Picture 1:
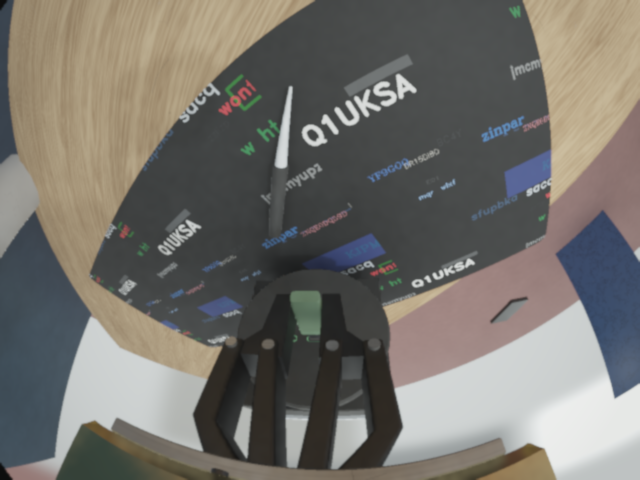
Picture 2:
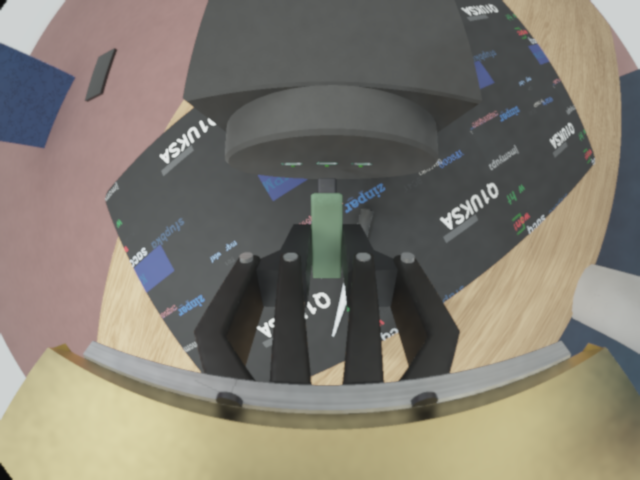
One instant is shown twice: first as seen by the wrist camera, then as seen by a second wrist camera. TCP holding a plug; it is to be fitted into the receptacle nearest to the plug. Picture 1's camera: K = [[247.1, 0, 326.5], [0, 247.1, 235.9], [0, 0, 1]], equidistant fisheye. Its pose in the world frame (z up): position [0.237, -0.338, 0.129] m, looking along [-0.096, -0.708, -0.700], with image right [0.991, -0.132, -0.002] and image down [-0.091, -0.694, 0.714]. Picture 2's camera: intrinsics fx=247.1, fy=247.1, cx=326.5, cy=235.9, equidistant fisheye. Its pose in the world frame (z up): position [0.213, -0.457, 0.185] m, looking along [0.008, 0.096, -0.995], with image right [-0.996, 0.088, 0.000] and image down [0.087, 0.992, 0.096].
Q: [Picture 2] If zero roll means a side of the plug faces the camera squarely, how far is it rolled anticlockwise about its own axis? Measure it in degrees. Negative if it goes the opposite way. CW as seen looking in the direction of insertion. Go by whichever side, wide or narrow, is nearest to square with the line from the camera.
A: 0
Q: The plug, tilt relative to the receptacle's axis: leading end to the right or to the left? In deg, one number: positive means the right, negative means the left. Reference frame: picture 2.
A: 0
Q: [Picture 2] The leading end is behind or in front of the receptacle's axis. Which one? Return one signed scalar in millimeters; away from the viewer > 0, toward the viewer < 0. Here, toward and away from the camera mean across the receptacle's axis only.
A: 0.0
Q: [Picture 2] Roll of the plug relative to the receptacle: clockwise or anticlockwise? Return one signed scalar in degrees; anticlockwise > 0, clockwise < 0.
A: 0
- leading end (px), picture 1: (314, 334)
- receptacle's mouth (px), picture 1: (315, 338)
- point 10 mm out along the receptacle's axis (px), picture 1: (313, 332)
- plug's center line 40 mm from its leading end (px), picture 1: (306, 301)
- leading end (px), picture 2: (326, 178)
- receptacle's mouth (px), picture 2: (326, 163)
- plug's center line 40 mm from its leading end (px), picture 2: (326, 267)
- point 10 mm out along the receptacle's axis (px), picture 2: (326, 185)
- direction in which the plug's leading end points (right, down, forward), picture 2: [0.00, -1.00, -0.10]
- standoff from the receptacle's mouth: 6.9 mm
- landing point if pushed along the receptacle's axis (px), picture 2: (326, 163)
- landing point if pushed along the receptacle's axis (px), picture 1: (315, 338)
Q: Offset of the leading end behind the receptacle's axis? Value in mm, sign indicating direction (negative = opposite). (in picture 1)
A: 0.0
